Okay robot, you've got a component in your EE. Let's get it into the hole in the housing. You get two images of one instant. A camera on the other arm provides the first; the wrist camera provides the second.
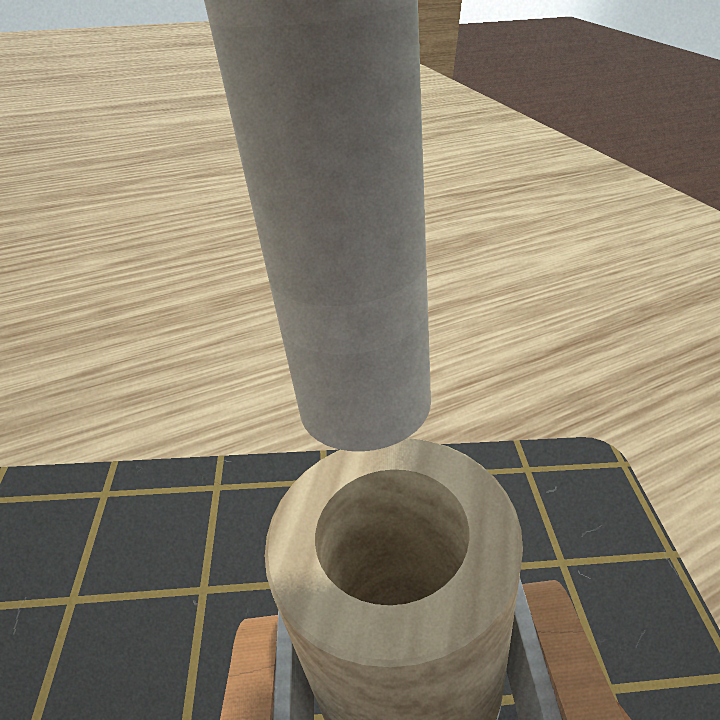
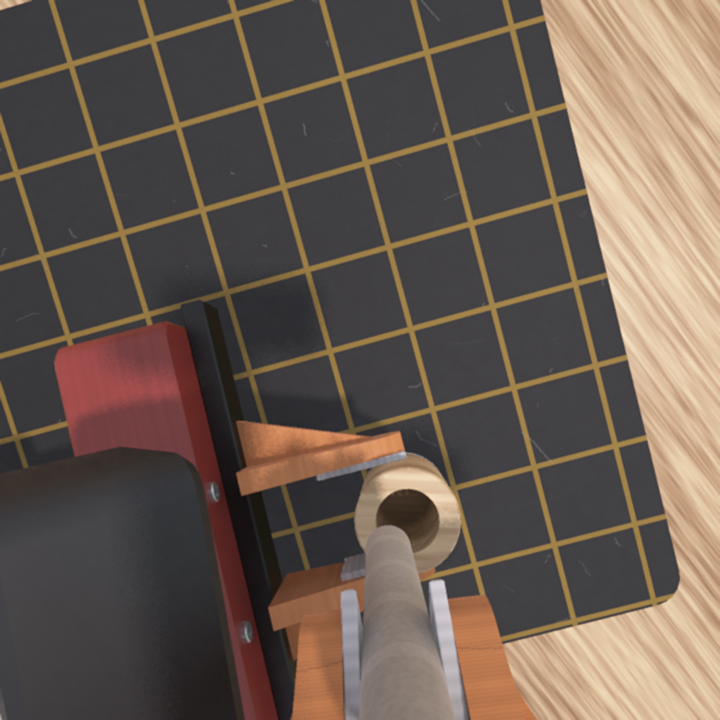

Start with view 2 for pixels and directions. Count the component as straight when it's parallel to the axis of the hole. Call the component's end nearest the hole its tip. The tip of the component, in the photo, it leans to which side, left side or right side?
left
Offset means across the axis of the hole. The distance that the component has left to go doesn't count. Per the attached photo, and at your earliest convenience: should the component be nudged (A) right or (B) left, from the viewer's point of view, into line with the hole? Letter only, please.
A
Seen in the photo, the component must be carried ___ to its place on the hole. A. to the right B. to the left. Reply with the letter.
A
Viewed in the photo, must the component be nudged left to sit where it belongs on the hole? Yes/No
No
